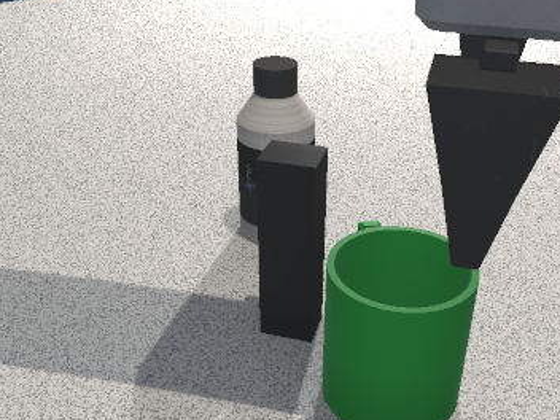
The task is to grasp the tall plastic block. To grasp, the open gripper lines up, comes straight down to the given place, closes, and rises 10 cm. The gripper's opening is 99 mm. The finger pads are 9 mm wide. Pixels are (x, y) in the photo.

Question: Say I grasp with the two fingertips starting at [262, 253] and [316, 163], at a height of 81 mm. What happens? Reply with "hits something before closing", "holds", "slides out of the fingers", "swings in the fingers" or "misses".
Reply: holds
